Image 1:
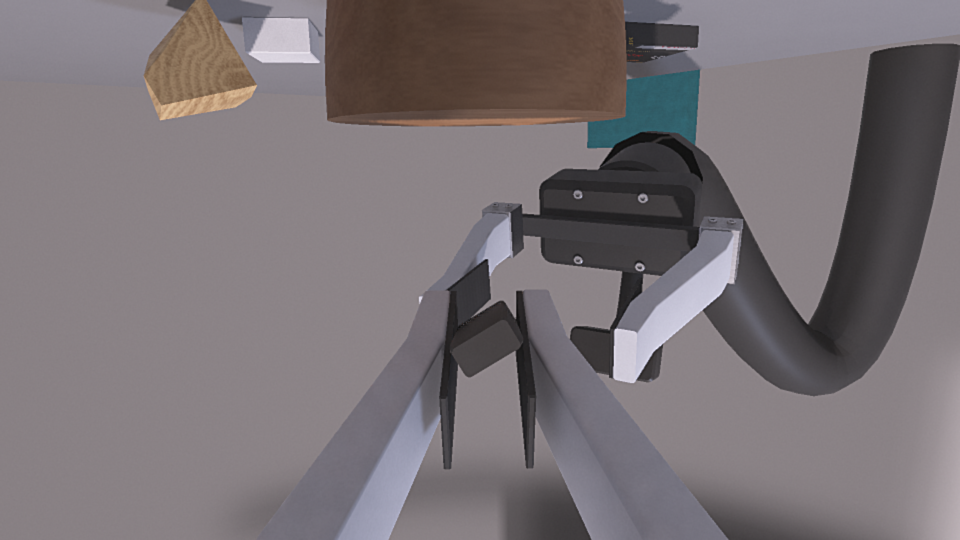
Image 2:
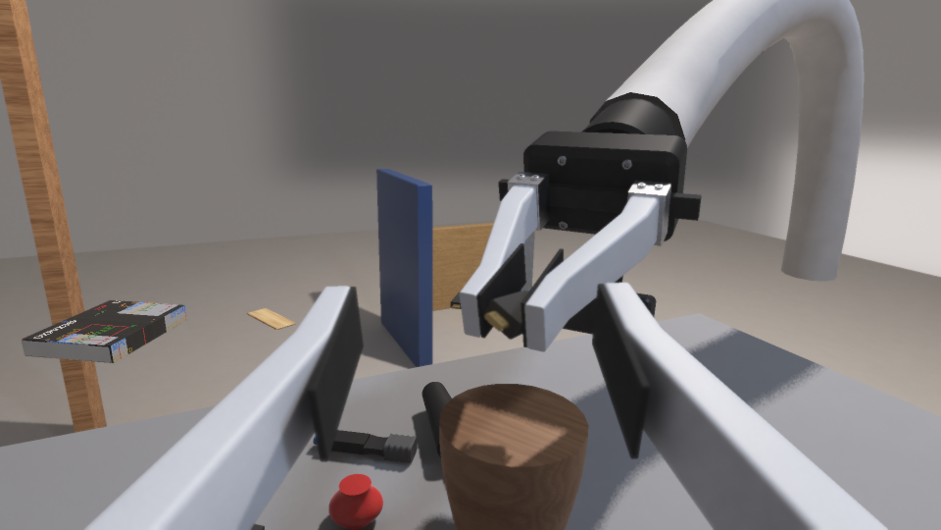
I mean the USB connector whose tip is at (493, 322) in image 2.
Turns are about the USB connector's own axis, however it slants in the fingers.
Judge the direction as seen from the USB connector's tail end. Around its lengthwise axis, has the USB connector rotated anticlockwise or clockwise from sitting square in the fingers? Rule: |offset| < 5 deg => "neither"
anticlockwise

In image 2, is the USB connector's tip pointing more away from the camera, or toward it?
toward
